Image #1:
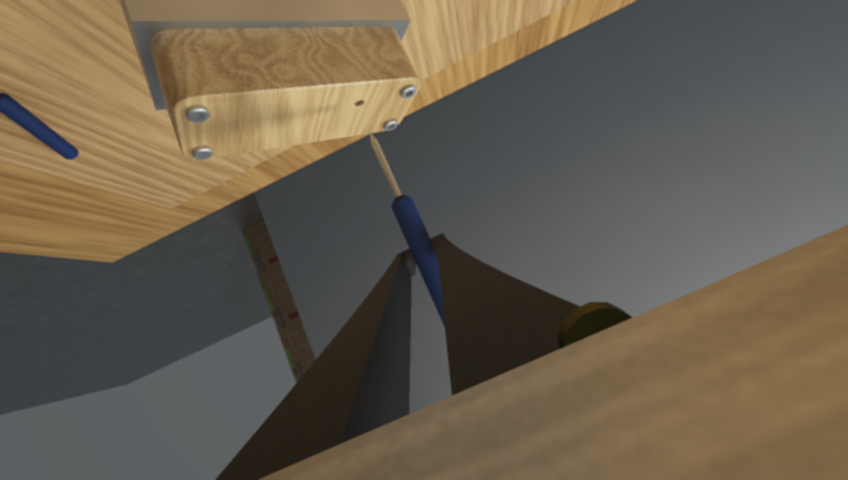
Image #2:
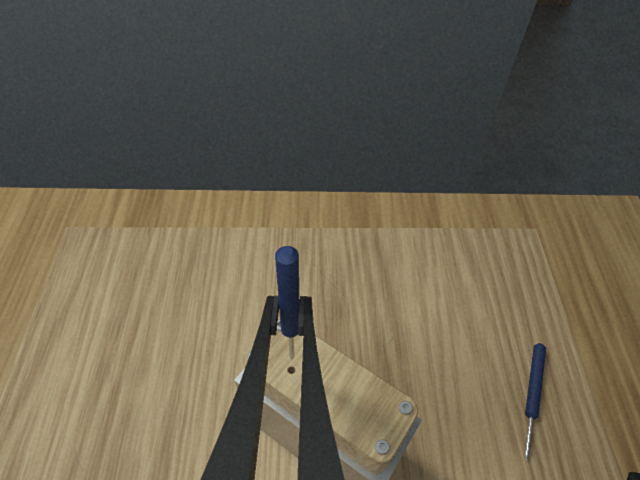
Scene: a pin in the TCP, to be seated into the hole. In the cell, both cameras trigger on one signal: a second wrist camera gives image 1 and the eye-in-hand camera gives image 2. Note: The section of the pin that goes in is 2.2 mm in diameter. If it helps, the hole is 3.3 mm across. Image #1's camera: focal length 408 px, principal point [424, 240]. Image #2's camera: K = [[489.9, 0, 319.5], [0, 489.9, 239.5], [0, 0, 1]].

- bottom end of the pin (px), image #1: [370, 133]
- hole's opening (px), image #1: [359, 104]
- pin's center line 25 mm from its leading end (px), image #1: [401, 201]
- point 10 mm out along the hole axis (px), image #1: [370, 129]
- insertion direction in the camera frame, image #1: [-0.40, -0.89, 0.19]
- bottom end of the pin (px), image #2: [292, 359]
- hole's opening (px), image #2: [291, 369]
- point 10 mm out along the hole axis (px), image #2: [290, 360]
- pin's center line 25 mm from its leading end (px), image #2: [290, 329]
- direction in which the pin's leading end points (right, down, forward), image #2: [-0.02, 0.64, 0.77]
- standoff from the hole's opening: 11 mm
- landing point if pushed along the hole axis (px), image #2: [292, 370]
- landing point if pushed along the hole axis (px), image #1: [357, 104]
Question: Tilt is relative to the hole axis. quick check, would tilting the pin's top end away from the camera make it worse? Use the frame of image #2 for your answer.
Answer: yes
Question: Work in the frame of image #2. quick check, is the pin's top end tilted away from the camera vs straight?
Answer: yes
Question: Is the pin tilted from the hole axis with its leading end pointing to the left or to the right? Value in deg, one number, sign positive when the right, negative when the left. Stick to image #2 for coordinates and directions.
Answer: 0
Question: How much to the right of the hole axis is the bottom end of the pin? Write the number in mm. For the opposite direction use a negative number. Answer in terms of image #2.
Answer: 1
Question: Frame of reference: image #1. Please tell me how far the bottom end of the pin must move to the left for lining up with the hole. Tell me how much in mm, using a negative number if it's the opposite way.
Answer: -1
